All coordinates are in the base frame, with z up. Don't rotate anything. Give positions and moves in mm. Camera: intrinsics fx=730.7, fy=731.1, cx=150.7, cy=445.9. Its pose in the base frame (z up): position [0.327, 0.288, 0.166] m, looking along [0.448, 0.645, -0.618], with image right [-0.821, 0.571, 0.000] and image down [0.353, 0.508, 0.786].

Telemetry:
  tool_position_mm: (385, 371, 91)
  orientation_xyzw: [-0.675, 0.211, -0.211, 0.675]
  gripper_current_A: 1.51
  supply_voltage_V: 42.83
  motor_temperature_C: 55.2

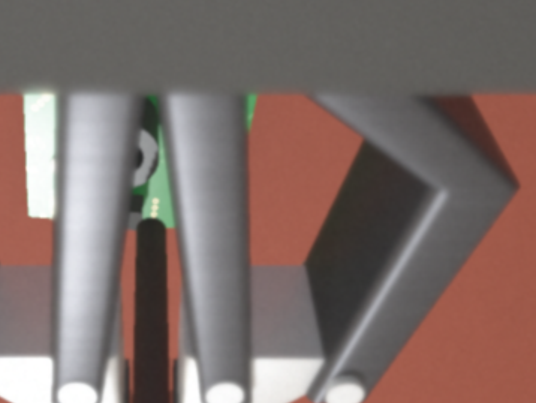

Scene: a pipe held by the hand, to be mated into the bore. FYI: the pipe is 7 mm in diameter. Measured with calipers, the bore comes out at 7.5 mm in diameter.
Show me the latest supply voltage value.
42.83 V

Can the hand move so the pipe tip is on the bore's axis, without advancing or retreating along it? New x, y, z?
(382, 358, 91)
